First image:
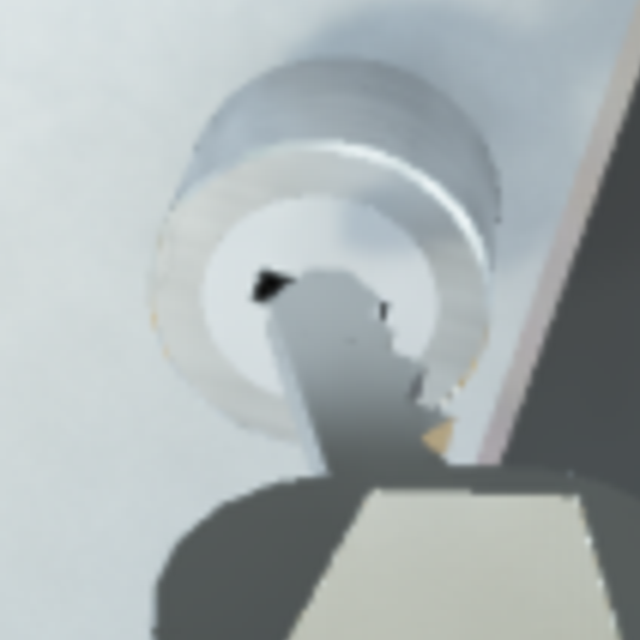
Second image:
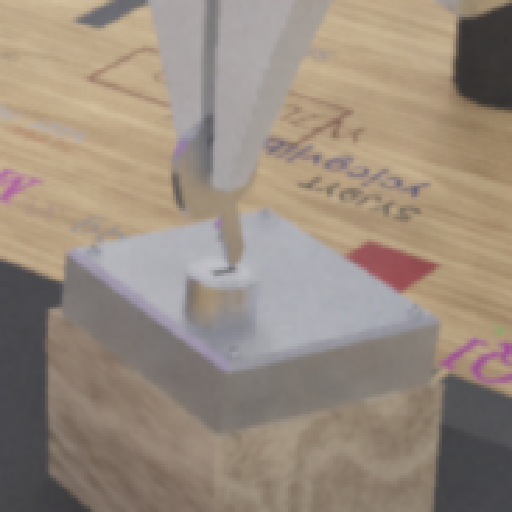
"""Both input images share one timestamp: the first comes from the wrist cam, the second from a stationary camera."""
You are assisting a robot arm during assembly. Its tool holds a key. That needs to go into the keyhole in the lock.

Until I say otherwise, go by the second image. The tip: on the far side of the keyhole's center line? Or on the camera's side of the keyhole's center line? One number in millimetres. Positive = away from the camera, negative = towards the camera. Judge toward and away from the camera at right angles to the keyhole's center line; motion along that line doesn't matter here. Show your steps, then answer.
The second image: tip at (233, 263), keyhole at (224, 271)
The first image: tip at (324, 285), keyhole at (320, 301)
Let g be the gap along the axis, d the offset away from the second image's camera, and s the offset to the right in the second image
s ≈ 2.1 mm
In the second image it looks 2.4 mm out along the axis: 0.91 g + 0.42 d = 2.4
In the first image it looks 0.0 mm across the axis (right is positive): -0.67 d - 0.74 s = 0.0
Solving: g = 3.7 mm, d = -2.3 mm
So: -2.3
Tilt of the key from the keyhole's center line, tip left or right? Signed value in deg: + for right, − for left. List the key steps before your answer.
Tip at (233, 263)
30 mm back along its center line: (216, 169)
If it were straight, that would be at (247, 157)
The difference has a component of 29.2 px left
At about 3.89 px/mm, that's 29.2 / 3.89 = 7.5 mm
Its tail end leans asin(7.5 / 30) = 14° that way, so its tip points right
So: 14
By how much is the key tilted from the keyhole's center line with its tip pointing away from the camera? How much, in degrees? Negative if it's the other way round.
12
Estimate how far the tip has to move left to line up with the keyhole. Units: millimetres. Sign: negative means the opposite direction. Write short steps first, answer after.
Tip at (233, 263), keyhole at (224, 271)
Gap along the axis ≈ 3.7 mm
Pushed straight in, it lands at (232, 276)
Its miss has a component of 8.1 px right
Scale that way ≈ 3.77 px/mm
Offset = 8.1 / 3.77 = 2.1 mm
So: 2.1
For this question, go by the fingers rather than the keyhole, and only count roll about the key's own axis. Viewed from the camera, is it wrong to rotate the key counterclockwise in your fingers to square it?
No
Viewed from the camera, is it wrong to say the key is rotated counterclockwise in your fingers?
Yes
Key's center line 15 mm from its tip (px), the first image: (388, 451)
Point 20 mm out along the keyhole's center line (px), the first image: (272, 507)
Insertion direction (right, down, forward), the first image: [0.00, -0.34, 0.94]
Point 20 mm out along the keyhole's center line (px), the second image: (233, 202)
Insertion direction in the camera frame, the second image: [-0.03, 0.85, 0.53]
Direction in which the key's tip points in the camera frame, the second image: [0.25, 0.72, 0.64]
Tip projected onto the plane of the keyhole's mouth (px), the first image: (332, 253)
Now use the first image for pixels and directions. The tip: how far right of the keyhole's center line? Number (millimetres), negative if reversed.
0.0
